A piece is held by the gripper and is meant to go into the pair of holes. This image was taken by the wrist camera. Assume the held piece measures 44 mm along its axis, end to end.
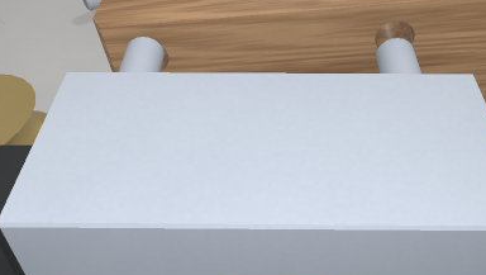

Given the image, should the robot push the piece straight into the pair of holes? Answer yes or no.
No. Turn the piece 6° counterclockwise, as seen from its back end. Then slide it straight in.
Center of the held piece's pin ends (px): (270, 50)
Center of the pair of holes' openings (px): (270, 47)
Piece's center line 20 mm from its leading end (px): (269, 125)
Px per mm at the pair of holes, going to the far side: 4.3
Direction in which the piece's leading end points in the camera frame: [0.01, -0.65, 0.76]
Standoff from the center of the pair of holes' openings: 1.0 mm
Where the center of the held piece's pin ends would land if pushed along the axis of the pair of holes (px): (270, 47)
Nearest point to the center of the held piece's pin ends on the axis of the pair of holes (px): (270, 50)
